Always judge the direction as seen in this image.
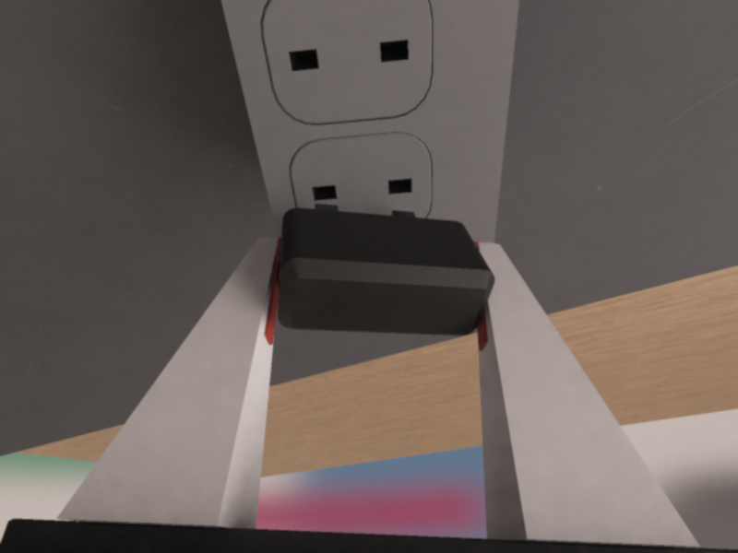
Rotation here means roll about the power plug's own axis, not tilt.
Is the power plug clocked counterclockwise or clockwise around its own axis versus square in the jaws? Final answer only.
clockwise
